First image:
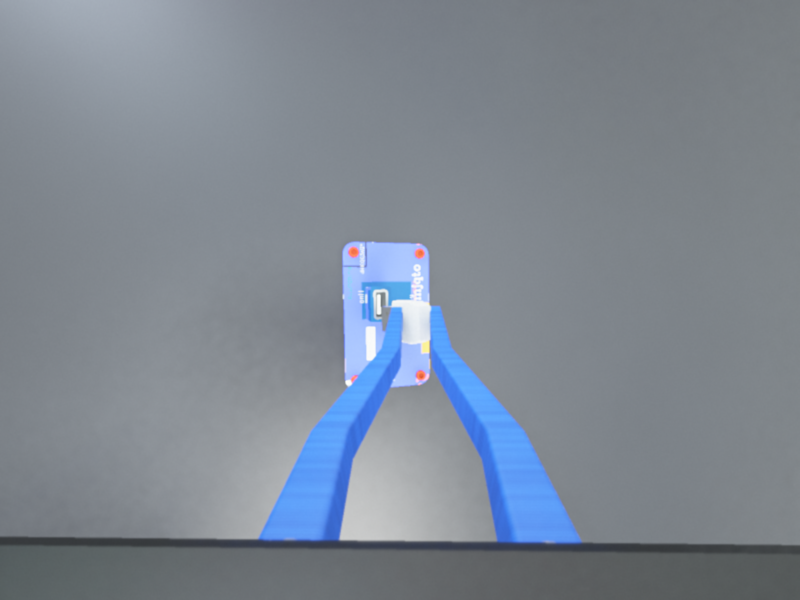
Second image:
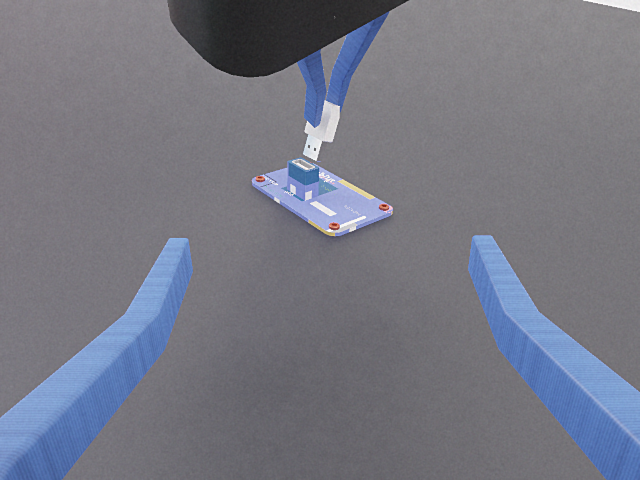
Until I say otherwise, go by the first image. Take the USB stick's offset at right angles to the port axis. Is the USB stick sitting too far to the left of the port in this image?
No
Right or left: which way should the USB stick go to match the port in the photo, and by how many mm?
Left, 1.0 mm
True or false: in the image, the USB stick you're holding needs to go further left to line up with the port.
True
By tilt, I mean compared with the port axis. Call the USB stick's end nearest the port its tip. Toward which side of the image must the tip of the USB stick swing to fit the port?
Right
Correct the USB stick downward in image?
No
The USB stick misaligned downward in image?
Yes
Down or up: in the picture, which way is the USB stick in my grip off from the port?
down
